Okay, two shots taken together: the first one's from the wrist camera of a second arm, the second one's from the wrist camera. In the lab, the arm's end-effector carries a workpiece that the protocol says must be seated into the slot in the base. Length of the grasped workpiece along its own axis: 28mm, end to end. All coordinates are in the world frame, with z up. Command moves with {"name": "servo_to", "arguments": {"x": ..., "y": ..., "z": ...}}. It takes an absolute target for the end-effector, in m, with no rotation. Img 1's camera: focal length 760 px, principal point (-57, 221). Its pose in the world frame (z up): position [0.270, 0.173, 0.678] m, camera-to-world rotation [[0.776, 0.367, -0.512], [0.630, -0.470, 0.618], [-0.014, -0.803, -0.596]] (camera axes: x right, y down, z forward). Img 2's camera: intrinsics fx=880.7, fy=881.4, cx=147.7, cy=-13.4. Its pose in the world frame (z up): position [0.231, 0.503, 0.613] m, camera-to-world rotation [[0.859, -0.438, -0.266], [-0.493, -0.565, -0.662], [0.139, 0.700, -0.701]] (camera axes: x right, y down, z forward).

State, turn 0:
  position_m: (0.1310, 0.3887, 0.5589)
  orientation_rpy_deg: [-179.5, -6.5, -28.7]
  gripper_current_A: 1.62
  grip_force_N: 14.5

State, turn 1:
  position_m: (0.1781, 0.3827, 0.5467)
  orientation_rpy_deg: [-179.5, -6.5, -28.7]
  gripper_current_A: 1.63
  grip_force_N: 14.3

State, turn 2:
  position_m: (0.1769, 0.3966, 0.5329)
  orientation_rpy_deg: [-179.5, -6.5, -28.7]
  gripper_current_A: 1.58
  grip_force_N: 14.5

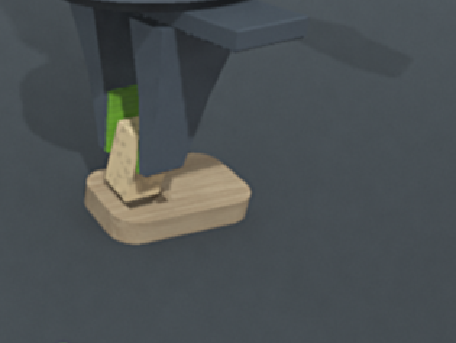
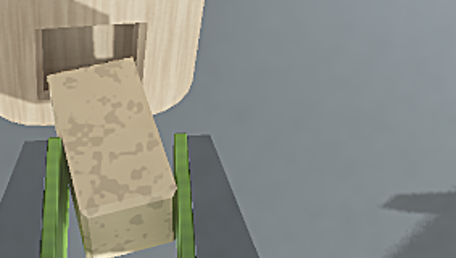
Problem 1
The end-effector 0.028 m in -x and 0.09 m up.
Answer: {"name": "servo_to", "arguments": {"x": 0.1489, "y": 0.3966, "z": 0.6229}}
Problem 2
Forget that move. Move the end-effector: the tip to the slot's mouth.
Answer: {"name": "servo_to", "arguments": {"x": 0.1791, "y": 0.3999, "z": 0.5302}}
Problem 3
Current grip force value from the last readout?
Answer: 14.5 N
